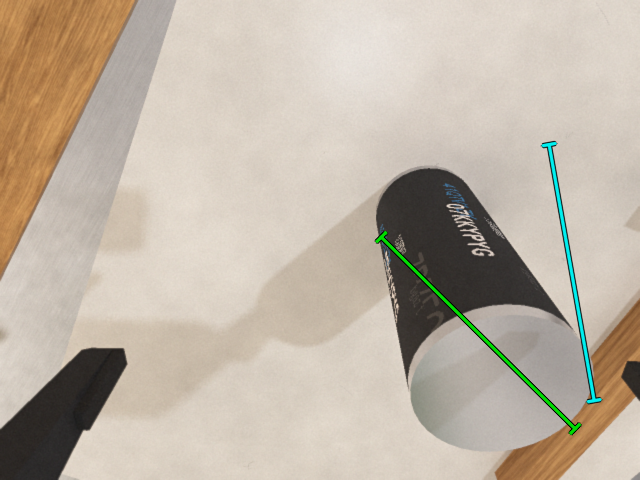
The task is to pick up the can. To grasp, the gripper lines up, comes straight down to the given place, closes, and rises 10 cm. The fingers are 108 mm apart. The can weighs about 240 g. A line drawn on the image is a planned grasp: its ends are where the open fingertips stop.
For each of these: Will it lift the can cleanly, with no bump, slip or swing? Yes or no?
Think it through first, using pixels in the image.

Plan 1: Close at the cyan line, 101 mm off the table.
Open fingertips: (549, 144) and (594, 400)
Way in: clear.
Between the pads: nothing. They close 7 mm to the side of it.
Answer: No
